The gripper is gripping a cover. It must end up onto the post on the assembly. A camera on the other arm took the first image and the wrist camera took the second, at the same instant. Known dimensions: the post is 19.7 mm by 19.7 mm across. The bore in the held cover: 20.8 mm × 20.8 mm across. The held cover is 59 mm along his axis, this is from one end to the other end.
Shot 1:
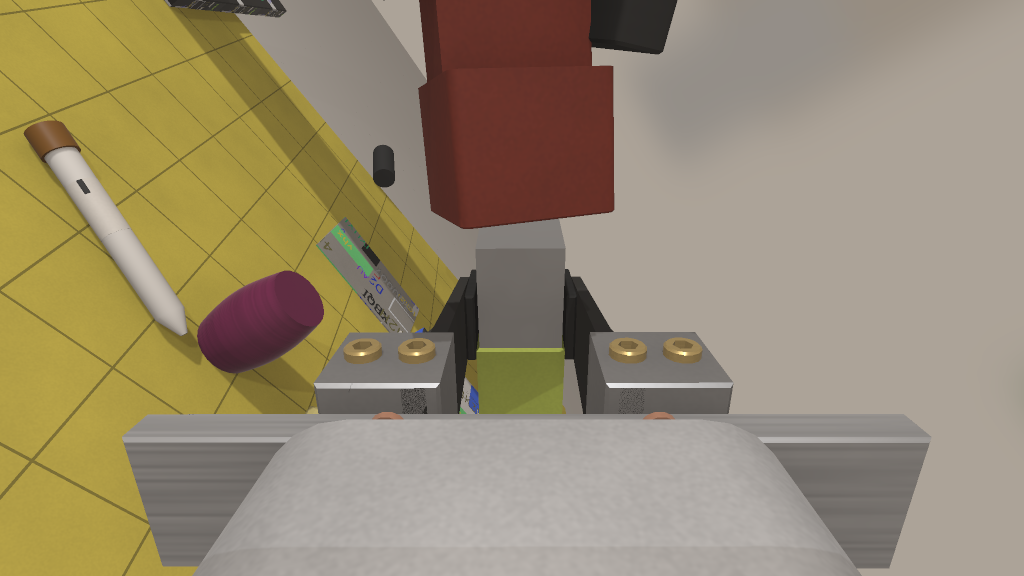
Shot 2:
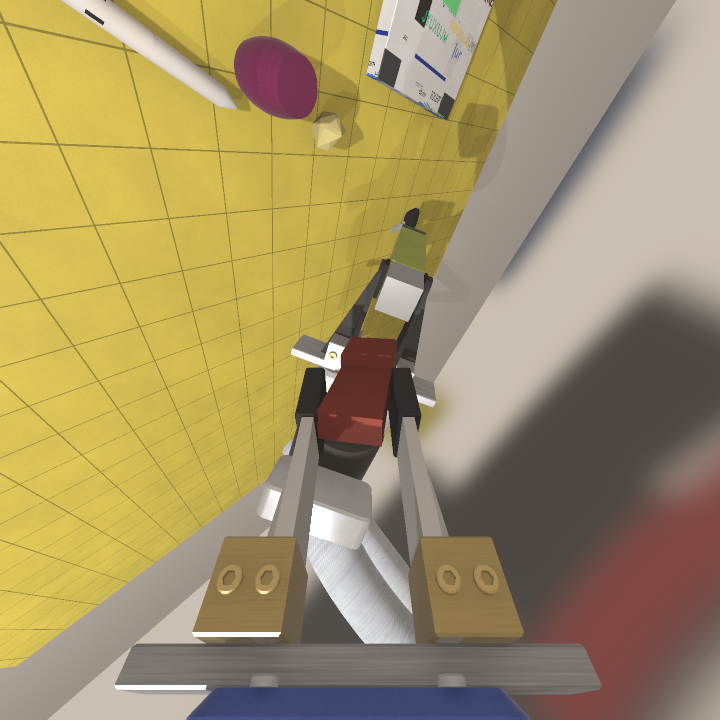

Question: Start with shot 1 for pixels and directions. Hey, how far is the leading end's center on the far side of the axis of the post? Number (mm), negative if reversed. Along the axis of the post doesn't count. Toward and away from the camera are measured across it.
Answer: -30.5
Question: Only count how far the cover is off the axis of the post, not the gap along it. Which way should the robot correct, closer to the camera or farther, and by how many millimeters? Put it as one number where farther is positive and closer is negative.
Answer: +30.5 mm
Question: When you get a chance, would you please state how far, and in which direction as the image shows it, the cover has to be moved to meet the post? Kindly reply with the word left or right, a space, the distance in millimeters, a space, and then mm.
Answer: right 0.8 mm
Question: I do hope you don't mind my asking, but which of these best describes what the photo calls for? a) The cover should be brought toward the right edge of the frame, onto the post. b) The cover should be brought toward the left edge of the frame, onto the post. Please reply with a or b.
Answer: a
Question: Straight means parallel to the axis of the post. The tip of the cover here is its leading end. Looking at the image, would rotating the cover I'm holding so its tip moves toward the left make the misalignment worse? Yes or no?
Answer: No
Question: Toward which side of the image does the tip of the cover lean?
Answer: Right
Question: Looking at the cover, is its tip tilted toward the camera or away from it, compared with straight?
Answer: toward
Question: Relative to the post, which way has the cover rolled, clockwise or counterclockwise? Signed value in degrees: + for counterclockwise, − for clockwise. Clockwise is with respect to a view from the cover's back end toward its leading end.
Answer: 20
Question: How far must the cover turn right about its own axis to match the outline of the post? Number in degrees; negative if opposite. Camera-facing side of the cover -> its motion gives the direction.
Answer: -20
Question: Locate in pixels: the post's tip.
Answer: (520, 232)
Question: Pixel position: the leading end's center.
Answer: (515, 211)
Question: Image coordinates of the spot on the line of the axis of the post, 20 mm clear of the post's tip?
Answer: (520, 146)
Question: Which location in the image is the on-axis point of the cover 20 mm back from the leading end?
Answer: (508, 85)
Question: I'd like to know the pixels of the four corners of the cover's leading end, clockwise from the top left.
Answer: (429, 211), (553, 198), (618, 211), (462, 230)
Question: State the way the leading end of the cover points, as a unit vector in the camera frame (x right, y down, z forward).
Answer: [0.06, 0.96, 0.28]
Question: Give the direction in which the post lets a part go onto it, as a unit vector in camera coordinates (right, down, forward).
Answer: [0.01, 0.90, 0.44]
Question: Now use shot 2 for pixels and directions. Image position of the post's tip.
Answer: (397, 299)
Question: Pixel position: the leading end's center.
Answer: (373, 359)
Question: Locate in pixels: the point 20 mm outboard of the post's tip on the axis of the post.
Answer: (394, 317)
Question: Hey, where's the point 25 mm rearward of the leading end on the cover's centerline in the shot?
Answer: (365, 382)
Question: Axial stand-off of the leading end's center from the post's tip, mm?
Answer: 15.1 mm
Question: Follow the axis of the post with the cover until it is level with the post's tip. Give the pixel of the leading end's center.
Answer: (377, 344)
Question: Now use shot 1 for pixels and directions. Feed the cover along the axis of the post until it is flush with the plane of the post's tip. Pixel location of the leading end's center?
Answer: (516, 291)
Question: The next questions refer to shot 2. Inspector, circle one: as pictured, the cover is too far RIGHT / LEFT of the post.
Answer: Left
